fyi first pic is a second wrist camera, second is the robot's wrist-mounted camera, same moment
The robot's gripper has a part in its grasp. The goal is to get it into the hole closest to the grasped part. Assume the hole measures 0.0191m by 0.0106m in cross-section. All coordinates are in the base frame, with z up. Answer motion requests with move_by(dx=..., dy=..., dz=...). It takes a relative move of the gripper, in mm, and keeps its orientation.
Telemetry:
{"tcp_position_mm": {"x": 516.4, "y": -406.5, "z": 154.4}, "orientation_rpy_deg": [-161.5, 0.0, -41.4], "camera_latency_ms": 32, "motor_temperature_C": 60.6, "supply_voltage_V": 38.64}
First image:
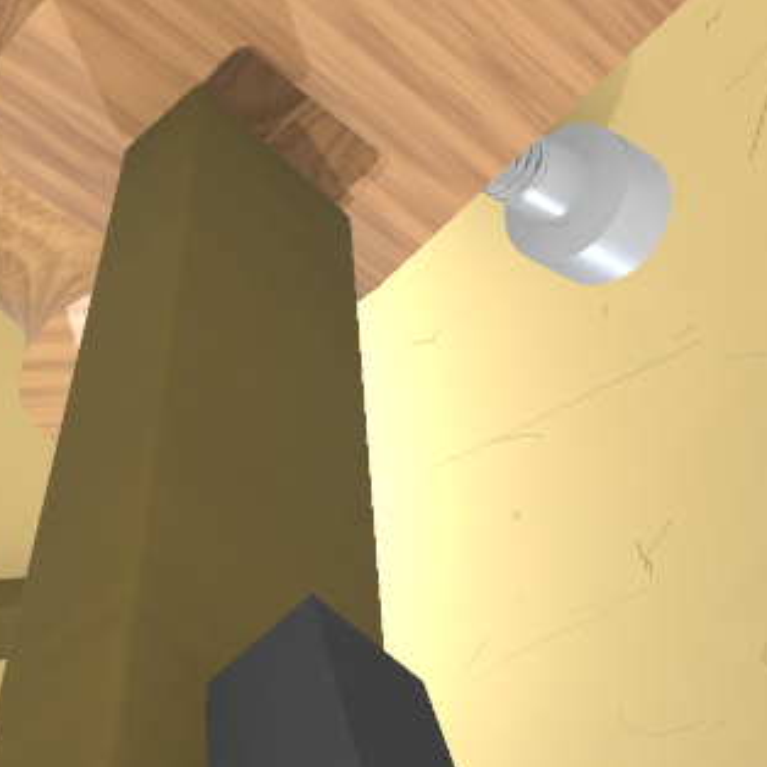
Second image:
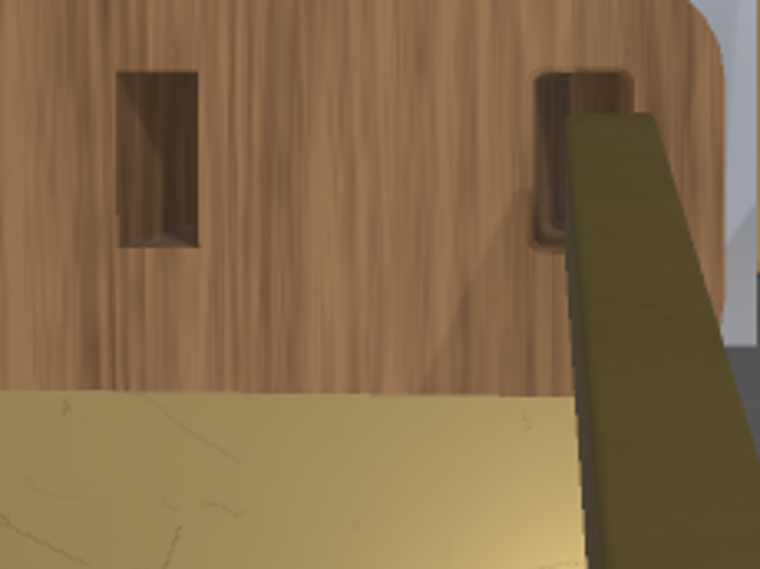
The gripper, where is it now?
{"x": 516.4, "y": -406.5, "z": 154.4}
